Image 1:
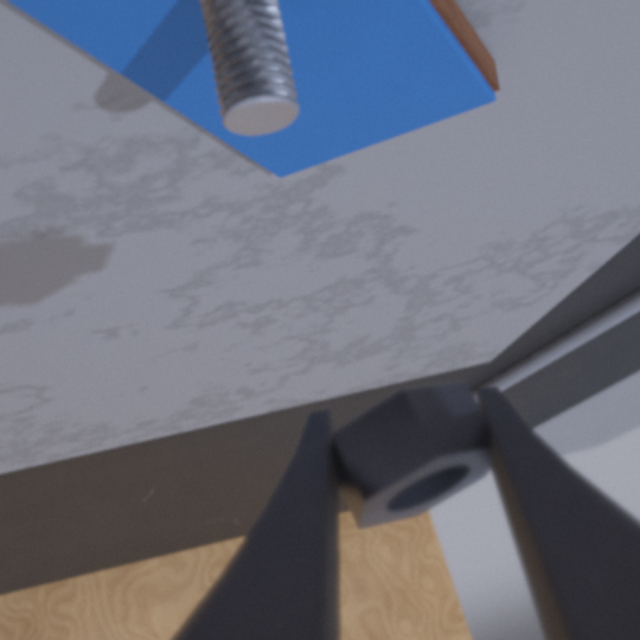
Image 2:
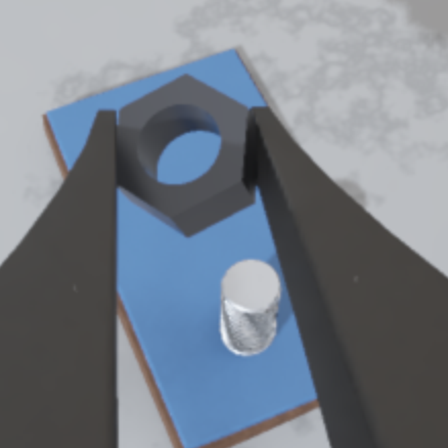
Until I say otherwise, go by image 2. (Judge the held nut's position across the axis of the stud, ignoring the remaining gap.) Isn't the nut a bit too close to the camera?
Yes
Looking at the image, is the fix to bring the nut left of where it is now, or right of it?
The fix is to bring it right.
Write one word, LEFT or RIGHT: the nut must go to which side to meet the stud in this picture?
RIGHT
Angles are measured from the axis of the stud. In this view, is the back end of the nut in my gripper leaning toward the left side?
Yes
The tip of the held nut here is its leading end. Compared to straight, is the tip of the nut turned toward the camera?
No
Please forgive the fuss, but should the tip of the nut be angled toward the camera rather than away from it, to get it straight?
Yes
